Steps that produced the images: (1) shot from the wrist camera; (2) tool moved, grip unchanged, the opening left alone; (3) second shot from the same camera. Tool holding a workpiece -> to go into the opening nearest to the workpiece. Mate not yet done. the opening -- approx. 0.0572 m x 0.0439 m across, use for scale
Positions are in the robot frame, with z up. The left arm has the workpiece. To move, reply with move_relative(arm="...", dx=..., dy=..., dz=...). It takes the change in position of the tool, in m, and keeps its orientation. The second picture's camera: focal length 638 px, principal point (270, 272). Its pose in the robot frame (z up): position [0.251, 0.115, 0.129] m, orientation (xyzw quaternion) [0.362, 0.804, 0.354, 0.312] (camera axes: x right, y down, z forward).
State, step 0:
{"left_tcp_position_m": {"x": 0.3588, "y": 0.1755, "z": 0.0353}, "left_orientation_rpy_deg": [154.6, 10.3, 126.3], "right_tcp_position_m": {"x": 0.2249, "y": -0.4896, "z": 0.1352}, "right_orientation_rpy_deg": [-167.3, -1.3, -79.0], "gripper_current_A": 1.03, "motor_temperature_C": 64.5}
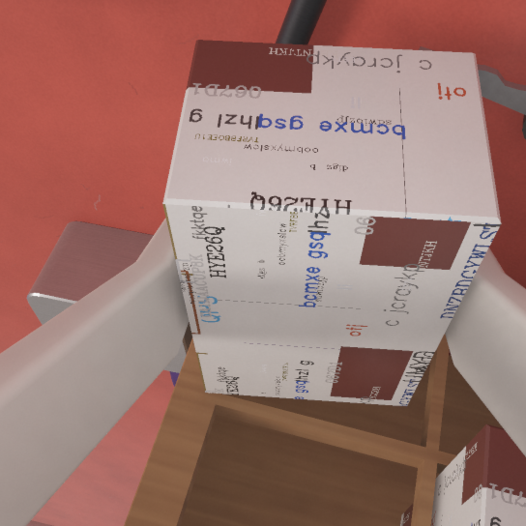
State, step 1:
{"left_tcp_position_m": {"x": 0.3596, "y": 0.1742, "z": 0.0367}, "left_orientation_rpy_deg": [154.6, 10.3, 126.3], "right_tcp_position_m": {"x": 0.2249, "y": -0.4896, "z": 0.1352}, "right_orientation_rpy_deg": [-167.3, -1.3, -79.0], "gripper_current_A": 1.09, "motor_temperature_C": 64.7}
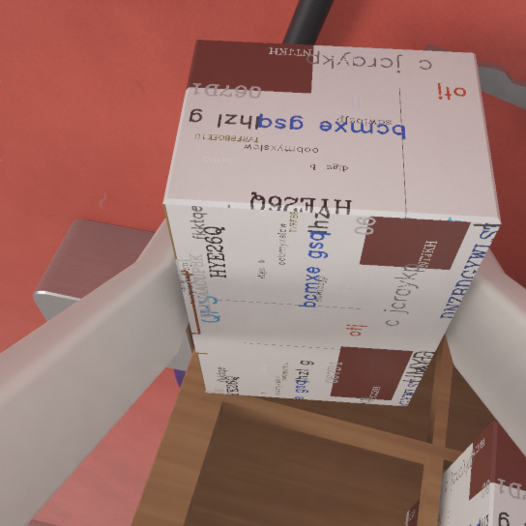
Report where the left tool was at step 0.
{"x": 0.3588, "y": 0.1755, "z": 0.0353}
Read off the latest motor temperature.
64.7 C
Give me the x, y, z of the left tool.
{"x": 0.3596, "y": 0.1742, "z": 0.0367}
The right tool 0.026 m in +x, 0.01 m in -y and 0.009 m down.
move_relative(arm="right", dx=0.0260, dy=-0.0100, dz=-0.0090)
